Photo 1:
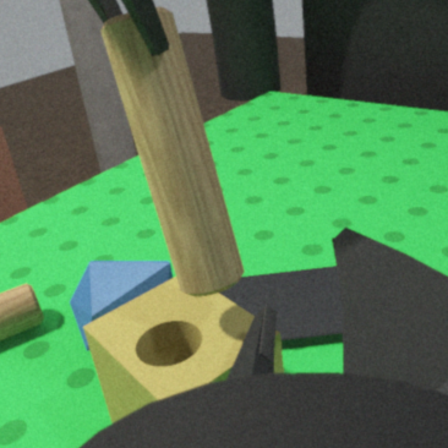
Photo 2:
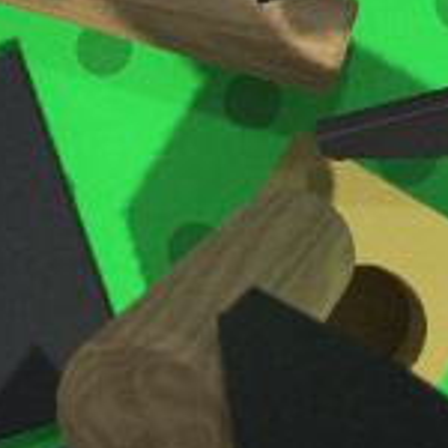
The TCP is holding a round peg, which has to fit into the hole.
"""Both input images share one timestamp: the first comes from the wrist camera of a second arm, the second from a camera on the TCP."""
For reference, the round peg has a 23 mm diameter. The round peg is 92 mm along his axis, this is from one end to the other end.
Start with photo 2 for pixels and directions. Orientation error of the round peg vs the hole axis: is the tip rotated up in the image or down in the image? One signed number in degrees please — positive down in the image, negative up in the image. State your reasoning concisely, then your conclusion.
Tip at (291, 249)
50 mm back along its center line: (224, 327)
If it were straight, that would be at (289, 251)
The difference has a component of 76.8 px down in the image
At about 6.95 px/mm, that's 76.8 / 6.95 = 11.1 mm
Its tail end leans asin(11.1 / 50) = 13° that way, so its tip points up in the image
=> -13
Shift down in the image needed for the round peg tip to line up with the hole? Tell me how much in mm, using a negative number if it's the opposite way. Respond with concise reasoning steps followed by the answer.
Tip at (291, 249), hole at (362, 326)
Gap along the axis ≈ 17.1 mm
Pushed straight in, it lands at (291, 249)
Its miss has a component of 76.7 px up in the image
Scale that way ≈ 5.33 px/mm
Offset = 76.7 / 5.33 = 14.4 mm
=> 14.4
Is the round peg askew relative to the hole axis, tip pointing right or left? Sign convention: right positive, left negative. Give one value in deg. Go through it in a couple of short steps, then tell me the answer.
Tip at (291, 249)
50 mm back along its center line: (224, 327)
If it were straight, that would be at (289, 251)
The difference has a component of 65.6 px left
At about 7.02 px/mm, that's 65.6 / 7.02 = 9.3 mm
Its tail end leans asin(9.3 / 50) = 11° that way, so its tip points right
=> 11
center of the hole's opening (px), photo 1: (169, 342)
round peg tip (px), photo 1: (213, 284)
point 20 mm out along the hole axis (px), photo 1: (159, 296)
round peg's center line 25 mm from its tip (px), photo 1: (194, 216)
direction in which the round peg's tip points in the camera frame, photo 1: [0.25, 0.94, 0.21]
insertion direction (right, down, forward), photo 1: [0.10, 0.89, 0.45]
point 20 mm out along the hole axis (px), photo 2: (367, 332)
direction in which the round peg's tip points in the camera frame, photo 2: [0.36, -0.19, 0.91]
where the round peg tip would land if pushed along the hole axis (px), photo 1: (220, 323)
